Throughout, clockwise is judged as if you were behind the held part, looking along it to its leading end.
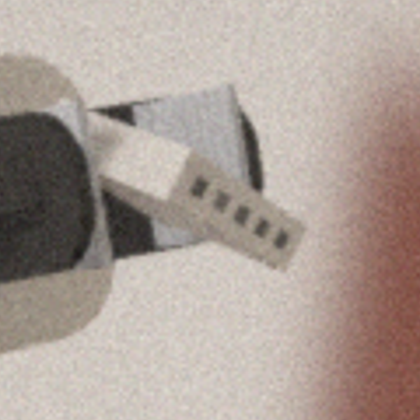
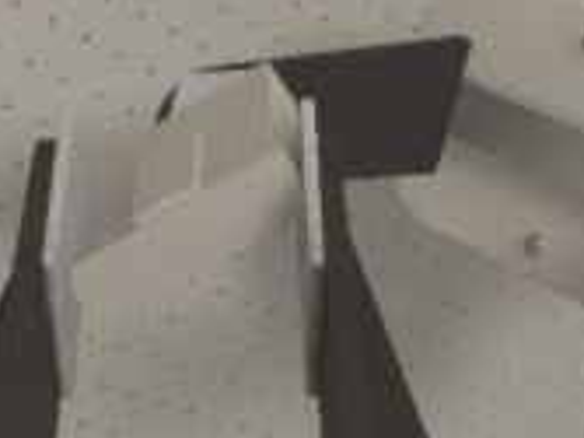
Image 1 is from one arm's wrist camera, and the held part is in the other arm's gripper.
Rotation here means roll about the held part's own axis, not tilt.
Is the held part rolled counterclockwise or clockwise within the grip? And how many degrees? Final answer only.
32 degrees counterclockwise

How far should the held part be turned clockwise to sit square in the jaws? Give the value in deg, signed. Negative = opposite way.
32
